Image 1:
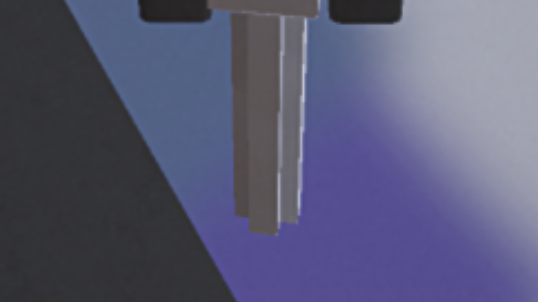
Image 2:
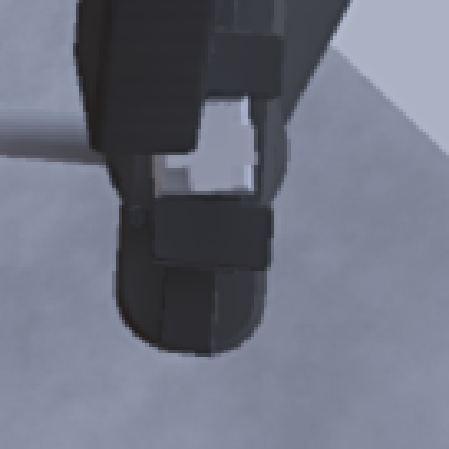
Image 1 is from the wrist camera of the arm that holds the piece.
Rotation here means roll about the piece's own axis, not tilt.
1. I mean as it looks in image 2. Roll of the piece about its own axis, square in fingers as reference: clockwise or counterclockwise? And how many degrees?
Counterclockwise, 8°
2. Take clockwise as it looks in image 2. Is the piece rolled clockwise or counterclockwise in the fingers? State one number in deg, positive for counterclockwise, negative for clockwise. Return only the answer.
8
